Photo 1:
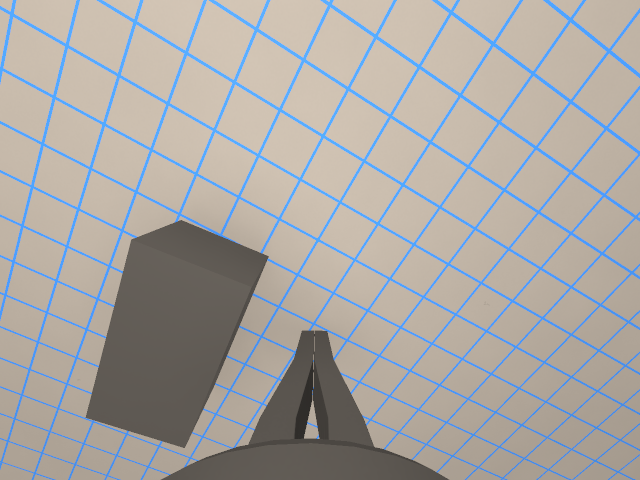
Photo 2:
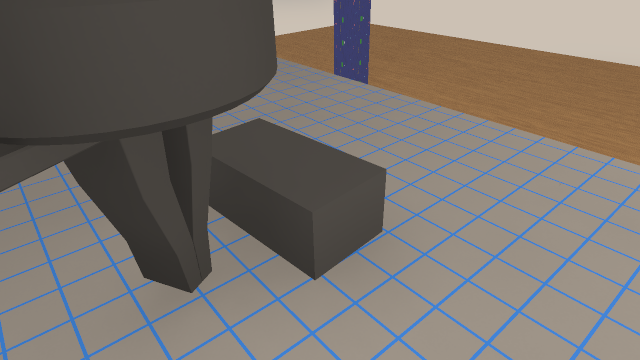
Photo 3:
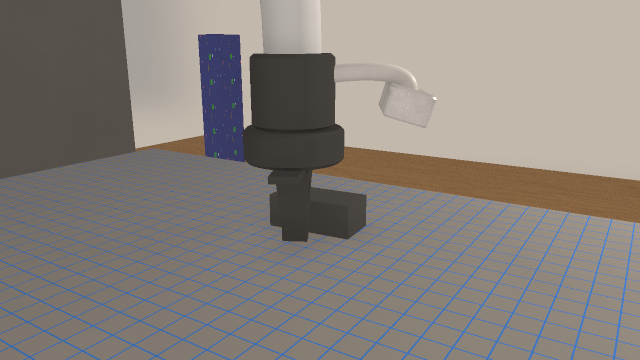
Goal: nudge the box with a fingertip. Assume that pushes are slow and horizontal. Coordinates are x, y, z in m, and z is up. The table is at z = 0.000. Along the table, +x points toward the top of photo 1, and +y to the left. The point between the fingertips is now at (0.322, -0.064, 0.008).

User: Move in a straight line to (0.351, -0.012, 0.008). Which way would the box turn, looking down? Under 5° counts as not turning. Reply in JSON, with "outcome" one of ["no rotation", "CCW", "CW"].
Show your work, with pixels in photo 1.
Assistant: The push goes from (314, 349) to (194, 295).
In photo 1, it goes mostly left.
The center of mass is at (182, 331). Projected to the push's height, it's at (191, 321).
The push's line passes above the center of mass.
Pushing left, above the center of mass, turns it counterclockwise.
Answer: {"outcome": "CCW"}
